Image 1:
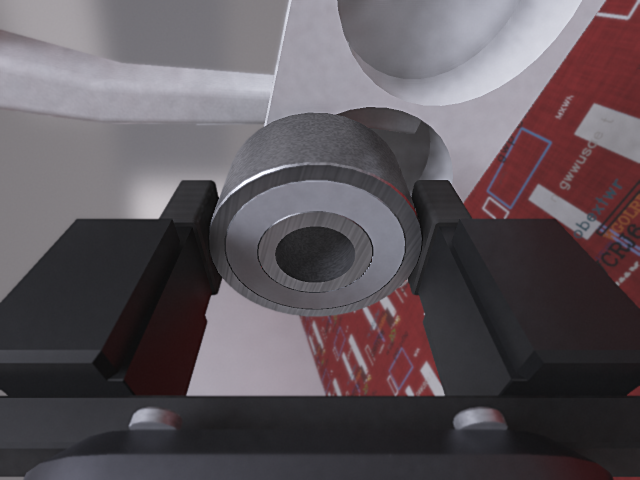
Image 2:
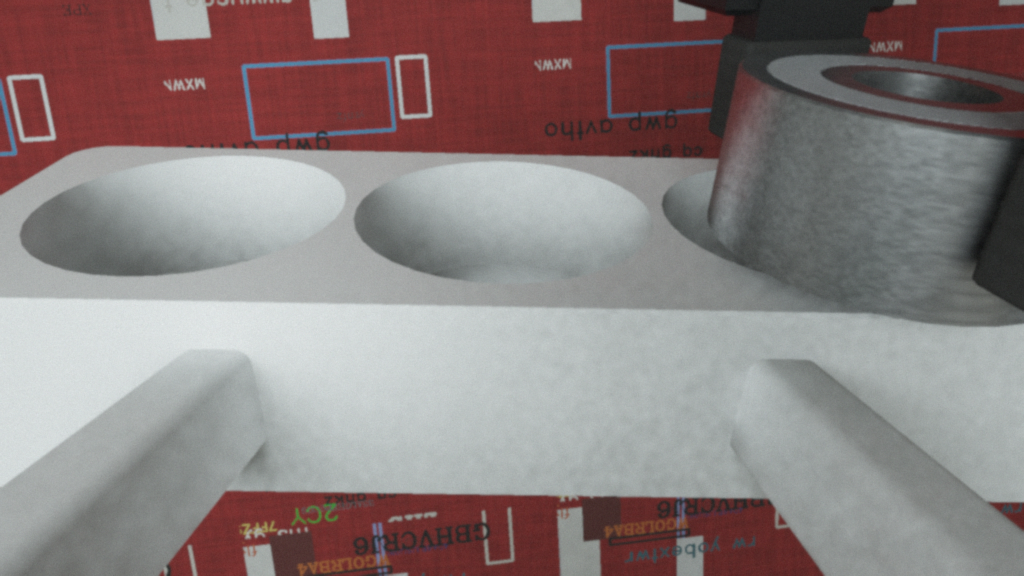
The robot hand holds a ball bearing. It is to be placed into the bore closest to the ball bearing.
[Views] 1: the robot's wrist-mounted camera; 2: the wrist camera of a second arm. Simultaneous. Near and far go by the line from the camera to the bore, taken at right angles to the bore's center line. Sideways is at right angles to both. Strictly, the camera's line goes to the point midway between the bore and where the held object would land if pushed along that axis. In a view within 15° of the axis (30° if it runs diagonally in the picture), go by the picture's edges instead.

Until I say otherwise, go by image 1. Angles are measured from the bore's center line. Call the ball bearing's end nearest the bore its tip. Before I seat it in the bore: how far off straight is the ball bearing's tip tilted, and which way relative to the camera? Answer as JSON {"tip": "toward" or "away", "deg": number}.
{"tip": "toward", "deg": 2}
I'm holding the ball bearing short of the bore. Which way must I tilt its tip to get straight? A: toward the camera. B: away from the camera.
B
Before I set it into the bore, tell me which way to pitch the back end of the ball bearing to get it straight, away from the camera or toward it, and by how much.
Toward the camera by 2°
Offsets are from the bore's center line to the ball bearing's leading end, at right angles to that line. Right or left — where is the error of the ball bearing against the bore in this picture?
Left
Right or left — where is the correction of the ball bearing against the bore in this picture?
Right
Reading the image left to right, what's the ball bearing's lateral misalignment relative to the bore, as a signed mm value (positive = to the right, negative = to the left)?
-12.7 mm
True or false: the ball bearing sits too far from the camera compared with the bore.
False
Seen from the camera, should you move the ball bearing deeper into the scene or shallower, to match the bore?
Deeper
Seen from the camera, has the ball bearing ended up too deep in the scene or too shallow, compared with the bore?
Too shallow
